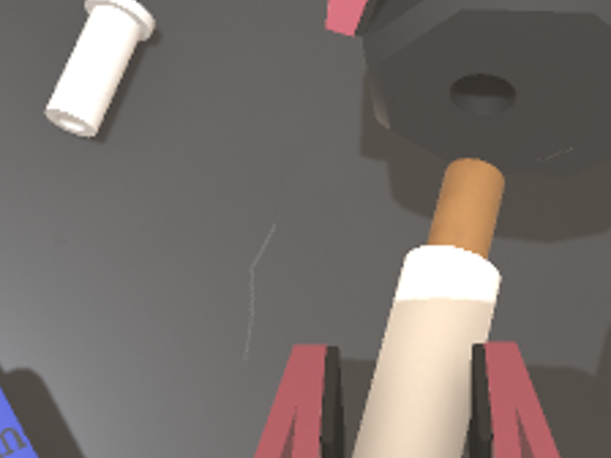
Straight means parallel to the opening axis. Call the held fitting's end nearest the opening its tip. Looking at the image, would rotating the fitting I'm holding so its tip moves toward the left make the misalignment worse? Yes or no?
No
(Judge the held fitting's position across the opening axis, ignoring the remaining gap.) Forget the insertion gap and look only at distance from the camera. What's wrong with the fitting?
Too far from the camera.
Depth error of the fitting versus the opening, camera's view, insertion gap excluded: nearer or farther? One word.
farther
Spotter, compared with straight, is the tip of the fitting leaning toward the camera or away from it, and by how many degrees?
Away from the camera, 2.5°
